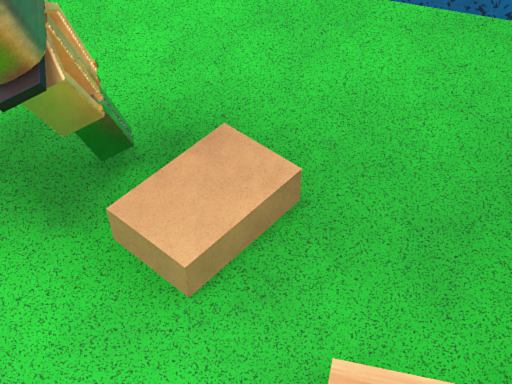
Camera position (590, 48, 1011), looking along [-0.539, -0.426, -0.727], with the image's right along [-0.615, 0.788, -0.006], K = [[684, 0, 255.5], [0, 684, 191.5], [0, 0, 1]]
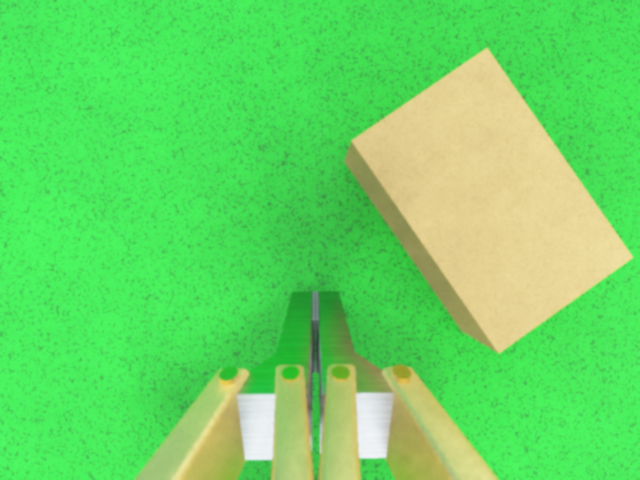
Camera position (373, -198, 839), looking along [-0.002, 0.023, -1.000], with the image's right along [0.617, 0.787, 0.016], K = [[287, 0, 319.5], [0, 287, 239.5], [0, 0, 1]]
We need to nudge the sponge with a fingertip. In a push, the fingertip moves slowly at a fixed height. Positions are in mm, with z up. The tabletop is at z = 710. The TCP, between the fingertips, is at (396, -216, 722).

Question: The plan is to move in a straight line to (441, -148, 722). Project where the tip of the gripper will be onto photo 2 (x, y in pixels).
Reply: (513, 300)

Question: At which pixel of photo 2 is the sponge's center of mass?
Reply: (473, 204)

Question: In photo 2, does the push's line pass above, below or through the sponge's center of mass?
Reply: Below it

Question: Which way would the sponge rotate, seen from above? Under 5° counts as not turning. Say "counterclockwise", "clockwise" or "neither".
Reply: counterclockwise
